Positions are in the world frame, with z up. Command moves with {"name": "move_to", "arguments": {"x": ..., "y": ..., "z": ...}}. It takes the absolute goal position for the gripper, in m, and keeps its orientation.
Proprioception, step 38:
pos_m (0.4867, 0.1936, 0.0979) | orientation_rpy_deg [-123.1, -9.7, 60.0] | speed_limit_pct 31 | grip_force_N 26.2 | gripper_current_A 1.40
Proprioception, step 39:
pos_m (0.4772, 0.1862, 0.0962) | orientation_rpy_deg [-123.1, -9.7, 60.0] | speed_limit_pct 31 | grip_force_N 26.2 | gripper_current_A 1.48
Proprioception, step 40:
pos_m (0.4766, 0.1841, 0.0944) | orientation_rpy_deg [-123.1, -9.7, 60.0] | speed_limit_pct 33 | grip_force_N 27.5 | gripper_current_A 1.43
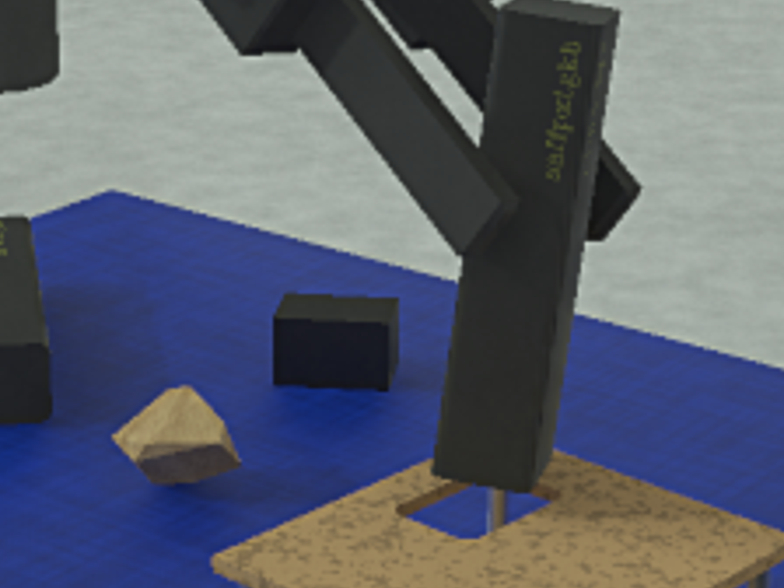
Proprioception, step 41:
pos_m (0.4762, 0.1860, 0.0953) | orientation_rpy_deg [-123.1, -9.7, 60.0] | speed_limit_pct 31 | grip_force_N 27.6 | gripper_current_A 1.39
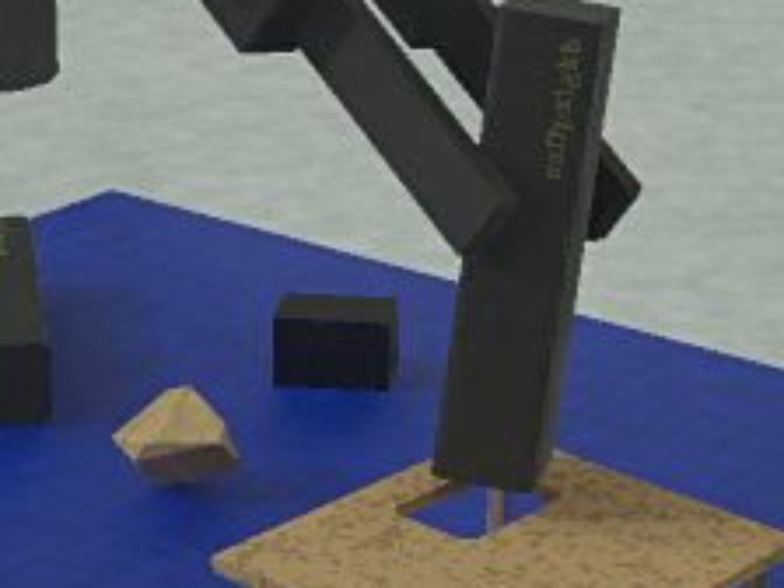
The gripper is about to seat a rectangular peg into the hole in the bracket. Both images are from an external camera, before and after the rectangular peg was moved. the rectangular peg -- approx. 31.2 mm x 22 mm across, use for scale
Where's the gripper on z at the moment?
0.0953

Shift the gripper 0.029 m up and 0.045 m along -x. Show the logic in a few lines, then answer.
Now at (0.4762, 0.1860, 0.0953)
Move by (-0.0450, 0.0000, 0.0290)
x: 0.4762 - 0.0450 = 0.4312
y: 0.1860 + 0.0000 = 0.1860
z: 0.0953 + 0.0290 = 0.1243
Final answer: {"name": "move_to", "arguments": {"x": 0.4312, "y": 0.1860, "z": 0.1243}}
